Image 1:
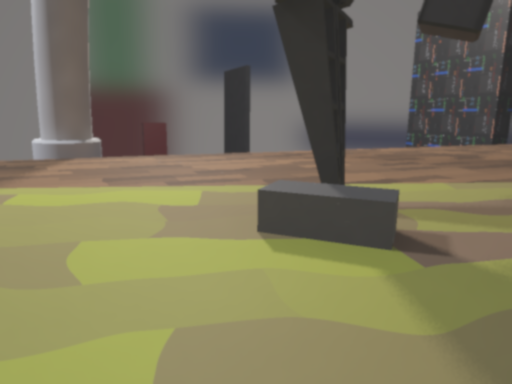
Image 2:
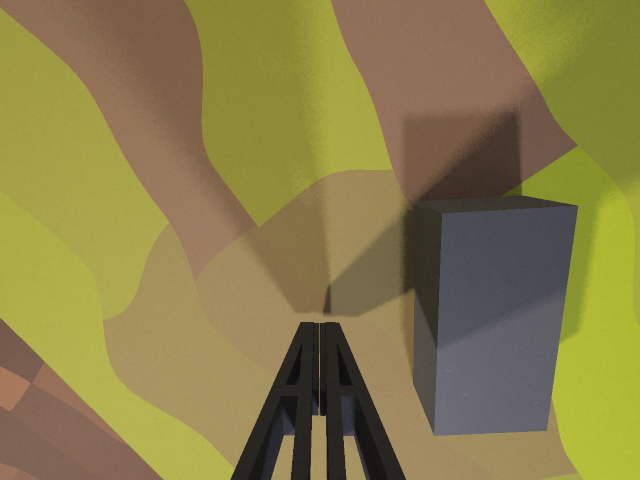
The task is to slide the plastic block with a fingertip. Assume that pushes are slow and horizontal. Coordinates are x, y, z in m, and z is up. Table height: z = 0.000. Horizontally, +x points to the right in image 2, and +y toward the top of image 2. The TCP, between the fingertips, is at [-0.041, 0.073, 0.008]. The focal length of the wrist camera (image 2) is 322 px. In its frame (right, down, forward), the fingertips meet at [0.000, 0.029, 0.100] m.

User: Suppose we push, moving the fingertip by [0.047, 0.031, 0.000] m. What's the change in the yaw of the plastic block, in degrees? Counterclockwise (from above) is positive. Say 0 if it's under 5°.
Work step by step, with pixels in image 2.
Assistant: The push goes from [319, 334] to [484, 235].
In image 2, it goes mostly right.
The center of mass is at [479, 312]. Projected to the push's height, it's at [474, 307].
The push's line passes above the center of mass.
Pushing right, above the center of mass, turns it clockwise.
Answer: -36
